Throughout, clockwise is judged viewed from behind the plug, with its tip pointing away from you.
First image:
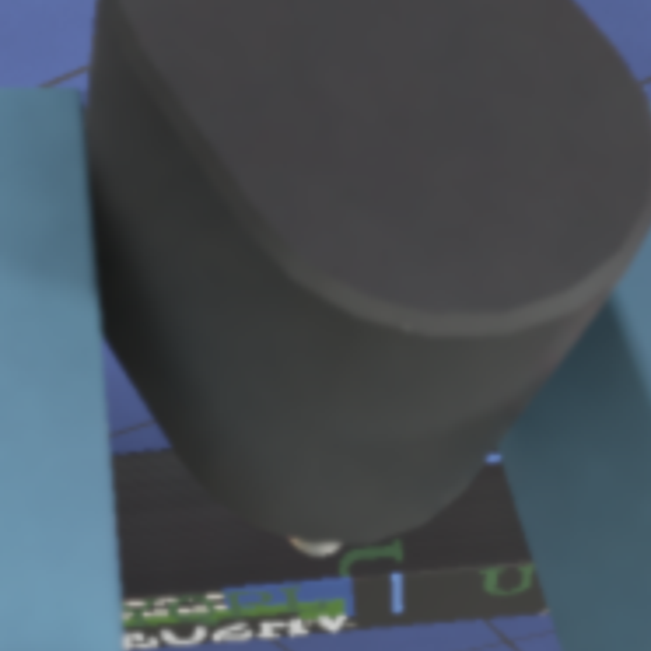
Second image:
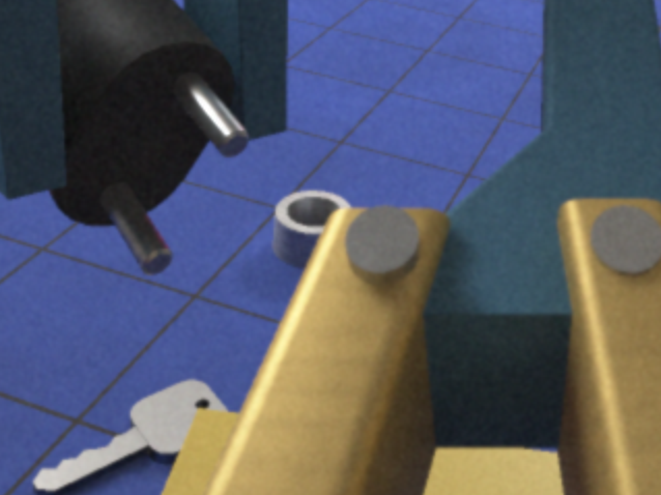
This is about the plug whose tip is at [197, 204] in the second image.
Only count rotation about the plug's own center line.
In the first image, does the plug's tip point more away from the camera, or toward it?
Away
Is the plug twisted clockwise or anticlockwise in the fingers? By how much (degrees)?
28.3° anticlockwise
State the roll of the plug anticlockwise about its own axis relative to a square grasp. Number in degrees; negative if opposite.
+28.3
